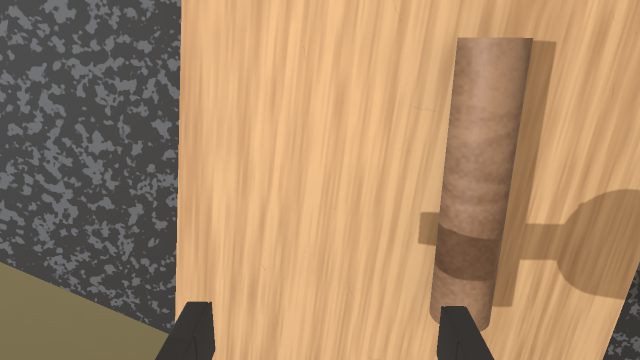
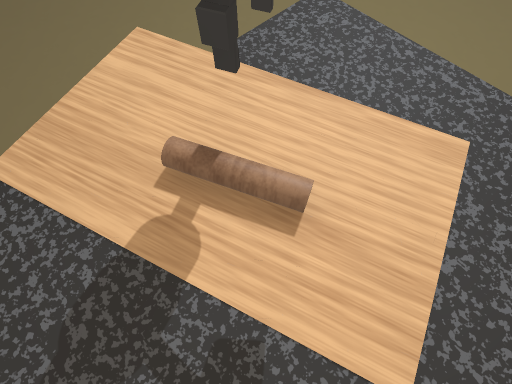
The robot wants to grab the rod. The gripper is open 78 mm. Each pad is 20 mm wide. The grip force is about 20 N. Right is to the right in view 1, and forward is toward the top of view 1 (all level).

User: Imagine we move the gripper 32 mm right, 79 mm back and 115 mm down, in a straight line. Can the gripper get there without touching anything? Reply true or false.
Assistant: false

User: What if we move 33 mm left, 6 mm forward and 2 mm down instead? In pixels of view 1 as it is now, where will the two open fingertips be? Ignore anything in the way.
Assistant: (119, 307) and (341, 311)

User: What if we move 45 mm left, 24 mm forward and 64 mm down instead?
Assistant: (150, 198) and (314, 200)

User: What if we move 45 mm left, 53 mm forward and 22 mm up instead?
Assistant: (9, 204) and (302, 208)

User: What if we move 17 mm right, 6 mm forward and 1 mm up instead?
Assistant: (262, 314) and (492, 318)

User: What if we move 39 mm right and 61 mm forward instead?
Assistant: (325, 155) and (584, 158)
